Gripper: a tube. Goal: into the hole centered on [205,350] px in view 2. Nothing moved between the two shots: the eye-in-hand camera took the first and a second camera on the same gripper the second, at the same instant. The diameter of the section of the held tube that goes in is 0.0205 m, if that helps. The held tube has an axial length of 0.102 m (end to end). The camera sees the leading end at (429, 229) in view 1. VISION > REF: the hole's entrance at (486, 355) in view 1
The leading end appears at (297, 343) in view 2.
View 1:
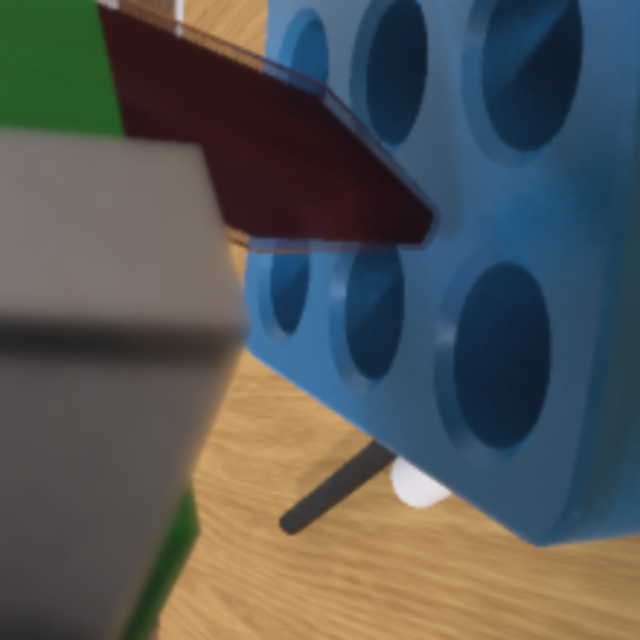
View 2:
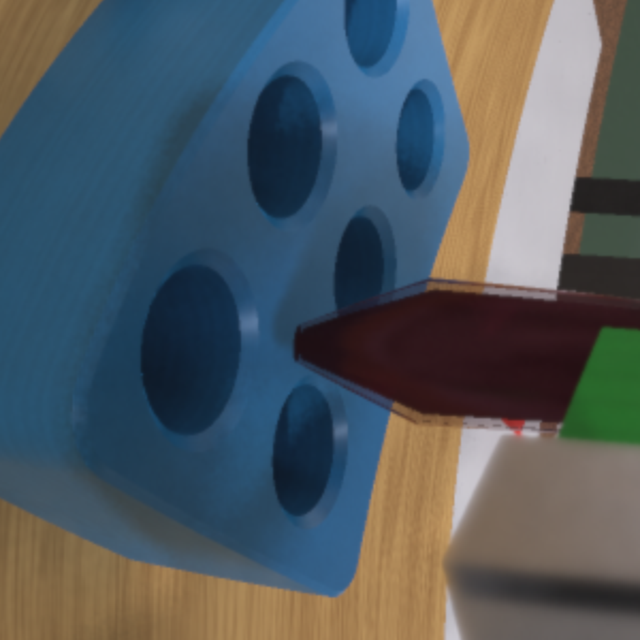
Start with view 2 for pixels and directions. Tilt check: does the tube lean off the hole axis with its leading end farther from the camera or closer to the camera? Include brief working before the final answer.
If it were straight, the tube would be seen about 58° from end-on
It's seen about 77° from end-on
Its back end leans 77 - 58 = 19° farther from the camera, so its leading end points closer to the camera
So: Closer

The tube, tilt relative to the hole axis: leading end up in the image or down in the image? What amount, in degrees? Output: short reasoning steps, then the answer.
Leading end at (297, 343)
30 mm back along its center line: (502, 357)
If it were straight, that would be at (493, 354)
The difference has a component of 2.4 px down in the image
At about 7.47 px/mm, that's 2.4 / 7.47 = 0.3 mm
Its back end leans asin(0.3 / 30) = 1° that way, so its leading end points up in the image
So: Up, 1 degree

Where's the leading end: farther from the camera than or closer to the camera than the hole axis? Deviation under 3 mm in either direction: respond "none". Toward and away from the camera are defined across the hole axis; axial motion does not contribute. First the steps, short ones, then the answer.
View 2: leading end at (297, 343), hole at (205, 350)
View 1: leading end at (429, 229), hole at (486, 355)
Let g be the gap along the axis, d the offset away from view 2's camera, and s the offset downward in view 2
s ≈ -1.4 mm
In view 2 it looks 13.4 mm out along the axis: 0.77 g + 0.64 d + 0.01 s = 13.4
In view 1 it looks -14.4 mm across the axis (down is positive): -0.96 d - 0.27 s = -14.4
Solving: g = 4.6 mm, d = 15.4 mm
So: Farther

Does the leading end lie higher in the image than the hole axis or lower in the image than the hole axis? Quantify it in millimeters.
Higher, 1.4 mm
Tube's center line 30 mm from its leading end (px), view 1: (195, 128)
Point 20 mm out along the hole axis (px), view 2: (335, 356)
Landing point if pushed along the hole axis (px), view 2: (270, 342)
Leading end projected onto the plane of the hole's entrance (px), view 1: (464, 231)

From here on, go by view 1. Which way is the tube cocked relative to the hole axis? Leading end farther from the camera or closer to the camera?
Closer

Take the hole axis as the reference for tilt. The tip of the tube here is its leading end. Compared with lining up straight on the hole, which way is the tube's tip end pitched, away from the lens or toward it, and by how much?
Toward the lens, 6°
